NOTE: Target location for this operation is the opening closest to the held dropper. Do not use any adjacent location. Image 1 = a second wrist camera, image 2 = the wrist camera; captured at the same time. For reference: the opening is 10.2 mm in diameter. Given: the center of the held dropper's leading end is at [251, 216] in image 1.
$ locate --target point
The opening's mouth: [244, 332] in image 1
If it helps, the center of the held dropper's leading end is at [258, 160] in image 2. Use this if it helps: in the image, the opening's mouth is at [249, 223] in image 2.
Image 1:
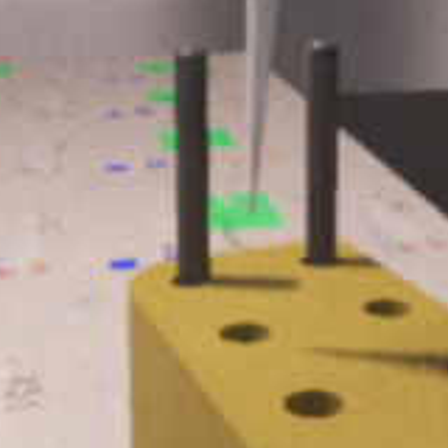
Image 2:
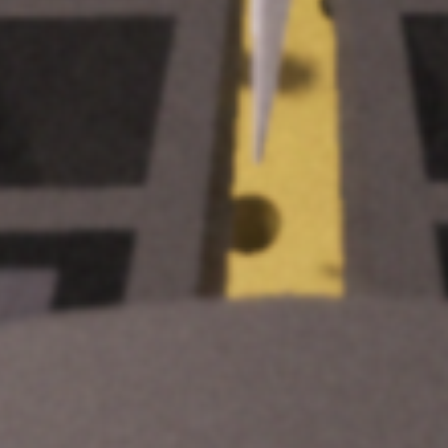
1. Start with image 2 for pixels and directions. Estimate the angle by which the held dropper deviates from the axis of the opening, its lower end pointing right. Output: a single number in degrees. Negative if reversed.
-3
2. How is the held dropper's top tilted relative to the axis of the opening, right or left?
Right
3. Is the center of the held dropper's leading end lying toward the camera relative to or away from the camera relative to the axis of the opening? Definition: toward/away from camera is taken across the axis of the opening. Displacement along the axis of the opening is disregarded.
Toward
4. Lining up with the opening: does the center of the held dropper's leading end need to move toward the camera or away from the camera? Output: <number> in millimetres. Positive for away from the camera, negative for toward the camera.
+5.0
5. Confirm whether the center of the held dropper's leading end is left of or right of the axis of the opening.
Right
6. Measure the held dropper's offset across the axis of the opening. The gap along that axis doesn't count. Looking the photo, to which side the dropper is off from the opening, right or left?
Right
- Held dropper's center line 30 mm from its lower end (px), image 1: [259, 55]
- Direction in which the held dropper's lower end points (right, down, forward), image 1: [-0.05, 0.99, 0.13]
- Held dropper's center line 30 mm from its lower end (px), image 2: [269, 27]
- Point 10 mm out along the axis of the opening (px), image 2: [248, 187]
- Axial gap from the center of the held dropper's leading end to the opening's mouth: 24.6 mm
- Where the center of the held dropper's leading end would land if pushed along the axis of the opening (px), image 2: [259, 254]
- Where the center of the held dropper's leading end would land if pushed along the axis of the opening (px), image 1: [252, 343]
